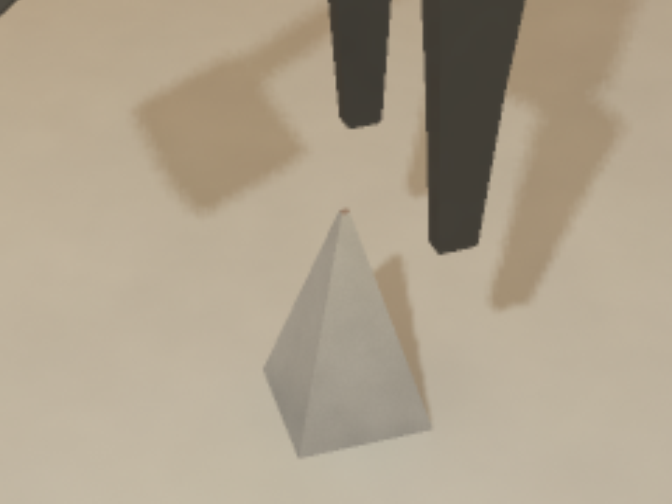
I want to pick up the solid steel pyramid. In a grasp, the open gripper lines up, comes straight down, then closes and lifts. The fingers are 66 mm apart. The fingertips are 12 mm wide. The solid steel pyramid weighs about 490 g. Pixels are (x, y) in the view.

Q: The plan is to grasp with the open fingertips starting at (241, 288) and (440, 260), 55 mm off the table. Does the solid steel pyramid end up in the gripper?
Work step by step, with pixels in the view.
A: Way in: clear.
The fingers overlap it by 24 mm from their tips.
Width at the pads: 16 mm
Once gripped, the pads press on it about 15° from head-on.
Weight: about 490 g
Center of mass: (345, 353), 0 mm horizontally from the middle of where it's gripped
The pads can hold that.
Answer: Yes.
